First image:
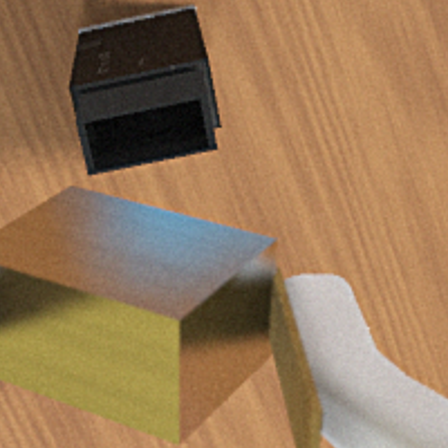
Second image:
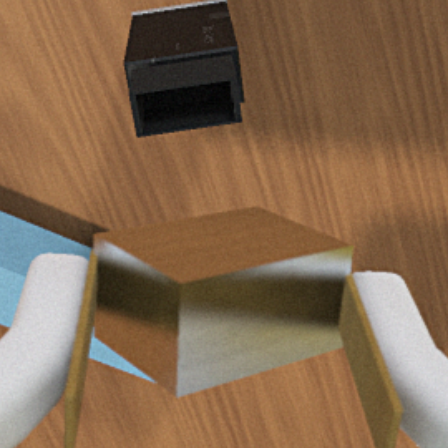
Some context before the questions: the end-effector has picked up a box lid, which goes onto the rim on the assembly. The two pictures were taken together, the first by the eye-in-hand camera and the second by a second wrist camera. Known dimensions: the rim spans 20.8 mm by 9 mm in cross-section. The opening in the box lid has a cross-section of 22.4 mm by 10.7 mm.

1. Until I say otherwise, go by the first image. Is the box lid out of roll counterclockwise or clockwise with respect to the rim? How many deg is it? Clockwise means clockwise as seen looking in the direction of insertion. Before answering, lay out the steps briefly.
Across its leading end, its midline runs from (75, 240) to (276, 297)
Matched to the rim, that would run from (78, 262) to (274, 272)
So it's rolled about 13° clockwise
So: 13° clockwise
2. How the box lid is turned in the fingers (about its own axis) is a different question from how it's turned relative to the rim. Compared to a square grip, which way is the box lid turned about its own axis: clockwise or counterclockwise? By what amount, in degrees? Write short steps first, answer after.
Across its leading end, its midline runs from (75, 240) to (276, 297)
Square in the fingers, that would run from (75, 236) to (276, 301)
So it's rolled about 2° counterclockwise
So: 2° counterclockwise
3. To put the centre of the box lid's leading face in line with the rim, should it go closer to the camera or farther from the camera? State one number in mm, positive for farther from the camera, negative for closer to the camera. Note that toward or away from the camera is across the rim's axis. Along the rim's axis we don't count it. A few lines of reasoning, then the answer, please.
The first image: leading end at (171, 267), rim at (146, 135)
The second image: leading end at (177, 268), rim at (186, 107)
Let g be the gap along the axis, d the offset away from the first image's camera, and s the offset to the right in the first image
s ≈ 2.0 mm
In the first image it looks 14.3 mm out along the axis: 0.27 g + 0.96 d - 0.02 s = 14.3
In the second image it looks 20.9 mm out along the axis: 0.29 g - 0.96 d - 0.02 s = 20.9
Solving: g = 63.0 mm, d = -2.8 mm
So: +2.8
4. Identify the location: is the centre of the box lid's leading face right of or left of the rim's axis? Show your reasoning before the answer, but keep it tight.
Leading end at (171, 267), rim at (146, 135)
Gap along the axis ≈ 62.8 mm
Pushed straight on, it lands at (158, 117)
Its miss has a component of 12.8 px right
Scale that way ≈ 6.44 px/mm
Offset = 12.8 / 6.44 = 2.0 mm
So: Right
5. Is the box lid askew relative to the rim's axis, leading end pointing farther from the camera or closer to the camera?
Closer
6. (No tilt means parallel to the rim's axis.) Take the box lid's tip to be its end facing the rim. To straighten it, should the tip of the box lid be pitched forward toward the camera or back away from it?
The tip should be pitched back away from the camera.
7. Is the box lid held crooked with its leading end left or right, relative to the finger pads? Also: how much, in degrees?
33° right
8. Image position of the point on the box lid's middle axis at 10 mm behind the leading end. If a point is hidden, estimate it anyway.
(119, 306)
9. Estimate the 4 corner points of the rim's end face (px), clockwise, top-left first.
(75, 121), (207, 93), (217, 149), (88, 176)
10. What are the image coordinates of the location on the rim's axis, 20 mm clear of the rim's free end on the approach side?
(148, 174)
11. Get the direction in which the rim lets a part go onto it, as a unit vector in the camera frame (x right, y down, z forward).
[0.00, -0.41, 0.91]
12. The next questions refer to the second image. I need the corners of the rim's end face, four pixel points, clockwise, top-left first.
(128, 92), (236, 76), (242, 122), (136, 137)
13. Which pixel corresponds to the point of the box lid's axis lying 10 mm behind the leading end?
(222, 292)
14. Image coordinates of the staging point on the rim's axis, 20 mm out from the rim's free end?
(187, 142)
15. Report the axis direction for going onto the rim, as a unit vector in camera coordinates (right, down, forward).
[-0.04, -0.47, 0.88]
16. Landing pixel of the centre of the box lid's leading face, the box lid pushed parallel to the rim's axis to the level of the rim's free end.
(175, 121)
